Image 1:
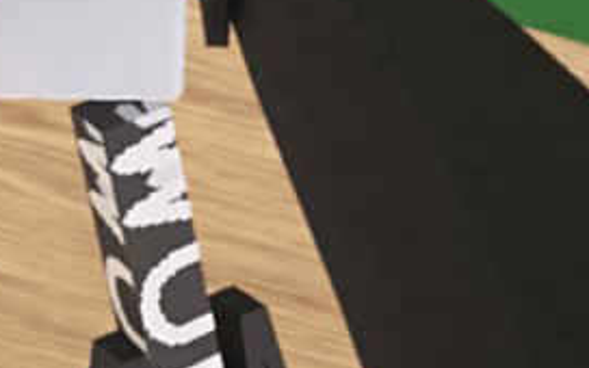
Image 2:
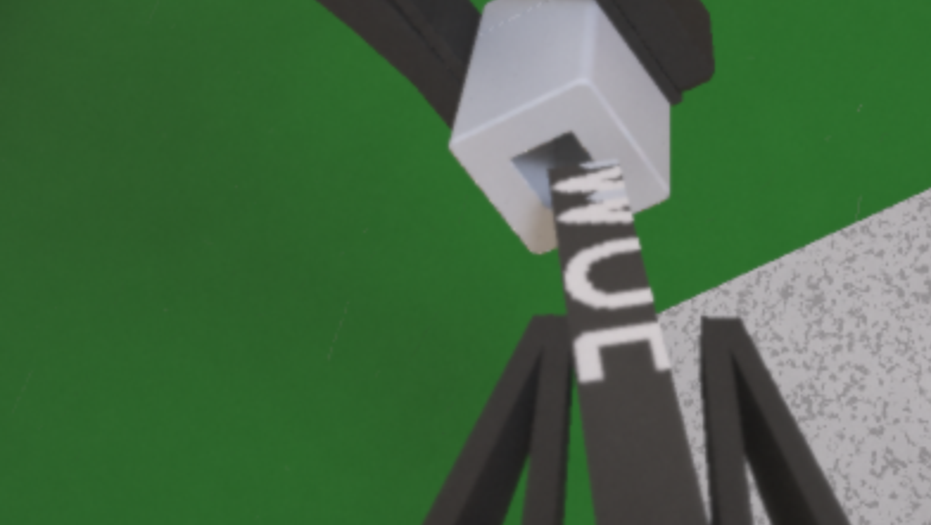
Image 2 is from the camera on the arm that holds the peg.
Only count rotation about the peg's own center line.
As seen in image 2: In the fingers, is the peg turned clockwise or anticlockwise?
anticlockwise

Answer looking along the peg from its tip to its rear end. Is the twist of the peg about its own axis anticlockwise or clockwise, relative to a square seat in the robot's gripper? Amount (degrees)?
clockwise, 6°
